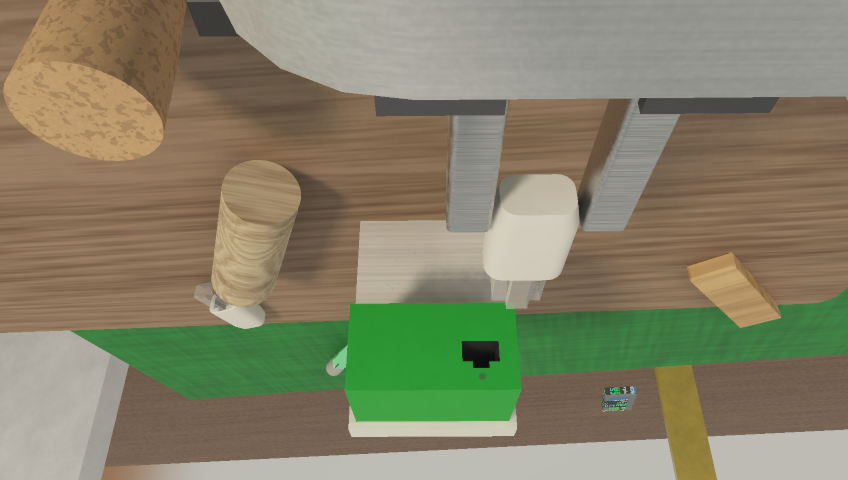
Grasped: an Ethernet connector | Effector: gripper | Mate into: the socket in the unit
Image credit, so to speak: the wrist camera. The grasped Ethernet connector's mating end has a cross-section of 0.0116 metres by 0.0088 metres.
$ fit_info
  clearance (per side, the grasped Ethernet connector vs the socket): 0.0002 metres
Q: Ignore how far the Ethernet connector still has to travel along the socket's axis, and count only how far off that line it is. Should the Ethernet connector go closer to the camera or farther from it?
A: Farther

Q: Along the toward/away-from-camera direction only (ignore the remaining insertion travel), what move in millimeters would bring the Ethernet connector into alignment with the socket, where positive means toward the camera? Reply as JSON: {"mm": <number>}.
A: {"mm": -3.1}

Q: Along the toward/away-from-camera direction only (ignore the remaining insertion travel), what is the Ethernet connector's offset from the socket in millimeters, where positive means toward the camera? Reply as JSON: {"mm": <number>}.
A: {"mm": 3.1}

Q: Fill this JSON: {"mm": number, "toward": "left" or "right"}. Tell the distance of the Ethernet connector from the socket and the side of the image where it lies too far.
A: {"mm": 5.5, "toward": "right"}

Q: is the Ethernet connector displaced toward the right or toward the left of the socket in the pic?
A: toward the right

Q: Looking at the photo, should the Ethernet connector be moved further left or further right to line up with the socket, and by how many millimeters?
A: Further left, 5.5 mm
